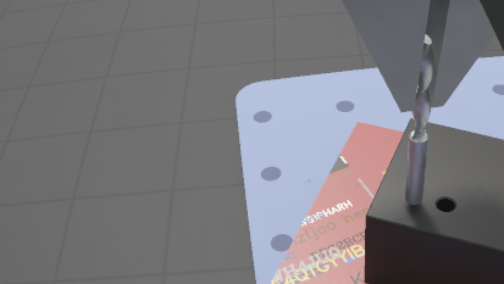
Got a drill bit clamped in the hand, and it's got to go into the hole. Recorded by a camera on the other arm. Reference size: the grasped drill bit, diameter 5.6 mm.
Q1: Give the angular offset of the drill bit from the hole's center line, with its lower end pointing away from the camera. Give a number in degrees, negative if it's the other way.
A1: -1
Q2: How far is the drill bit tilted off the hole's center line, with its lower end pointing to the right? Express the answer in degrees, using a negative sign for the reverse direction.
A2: 0
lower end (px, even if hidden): [413, 199]
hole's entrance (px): [445, 204]
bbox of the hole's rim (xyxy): [436, 197, 455, 211]
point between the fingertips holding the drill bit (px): [417, 103]
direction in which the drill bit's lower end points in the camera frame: [0.00, 0.68, 0.73]
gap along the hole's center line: 1.9 mm
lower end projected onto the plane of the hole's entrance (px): [413, 203]
